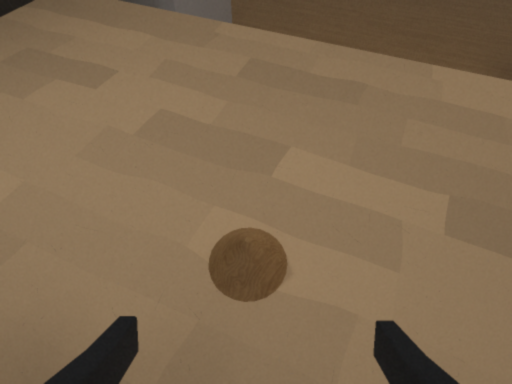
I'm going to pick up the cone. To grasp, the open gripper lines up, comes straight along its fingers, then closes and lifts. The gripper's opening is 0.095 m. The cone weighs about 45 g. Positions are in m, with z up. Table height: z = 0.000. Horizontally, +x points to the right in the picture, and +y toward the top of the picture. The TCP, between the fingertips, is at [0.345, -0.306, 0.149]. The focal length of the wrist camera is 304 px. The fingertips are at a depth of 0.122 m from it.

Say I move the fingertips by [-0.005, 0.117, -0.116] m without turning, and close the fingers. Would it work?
No.

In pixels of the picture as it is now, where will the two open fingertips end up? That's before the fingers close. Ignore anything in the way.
[199, 227] and [300, 228]

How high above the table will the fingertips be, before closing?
0.033 m
